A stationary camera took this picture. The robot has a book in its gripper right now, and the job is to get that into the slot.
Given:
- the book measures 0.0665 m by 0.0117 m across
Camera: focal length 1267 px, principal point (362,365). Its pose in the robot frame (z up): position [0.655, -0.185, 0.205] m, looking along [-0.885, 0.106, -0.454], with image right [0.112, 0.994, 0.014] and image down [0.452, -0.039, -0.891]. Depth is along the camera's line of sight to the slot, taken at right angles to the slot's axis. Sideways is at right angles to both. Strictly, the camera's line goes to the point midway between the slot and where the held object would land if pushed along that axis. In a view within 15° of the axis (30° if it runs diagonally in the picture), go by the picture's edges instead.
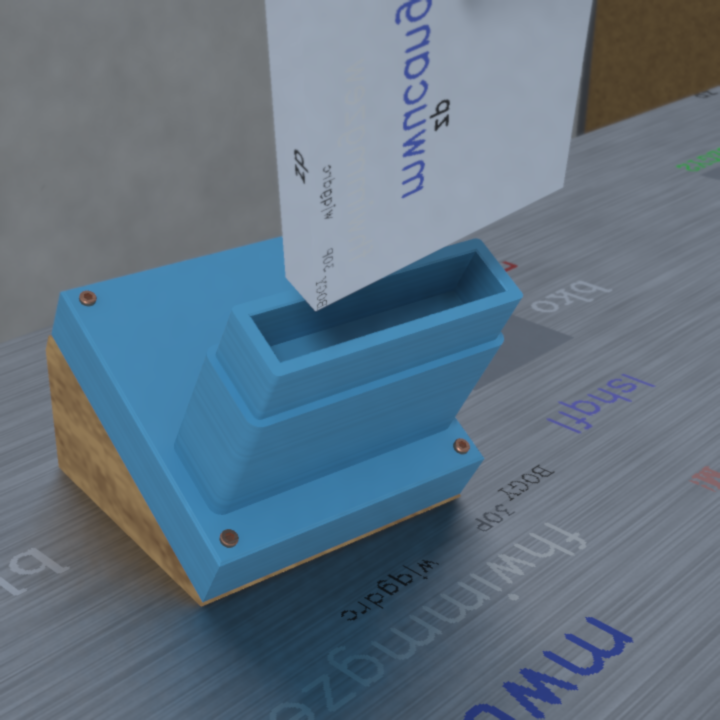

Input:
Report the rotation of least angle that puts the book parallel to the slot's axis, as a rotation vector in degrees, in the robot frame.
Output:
[-17, 2, 7]
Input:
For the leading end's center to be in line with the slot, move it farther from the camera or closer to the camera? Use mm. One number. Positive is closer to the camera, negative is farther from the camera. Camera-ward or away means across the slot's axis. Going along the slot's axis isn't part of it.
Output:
-5.8
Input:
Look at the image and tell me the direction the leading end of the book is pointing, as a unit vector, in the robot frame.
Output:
[-0.39, 0.06, -0.92]
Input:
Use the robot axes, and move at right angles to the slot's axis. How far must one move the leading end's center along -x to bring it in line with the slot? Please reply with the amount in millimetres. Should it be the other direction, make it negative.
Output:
5.4
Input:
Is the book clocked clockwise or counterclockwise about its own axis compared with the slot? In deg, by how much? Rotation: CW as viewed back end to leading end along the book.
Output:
Counterclockwise, 1 deg
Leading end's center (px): (428,231)
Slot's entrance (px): (385,301)
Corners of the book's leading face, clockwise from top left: (285,277), (530,159), (563,187), (315,311)
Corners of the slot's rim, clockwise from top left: (250,315), (476,250), (506,289), (280,361)
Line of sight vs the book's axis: 46 deg
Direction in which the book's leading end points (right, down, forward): [0.00, 0.64, 0.77]
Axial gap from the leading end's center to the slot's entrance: 31.2 mm
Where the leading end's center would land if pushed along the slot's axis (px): (383,319)
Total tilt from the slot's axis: 18 deg
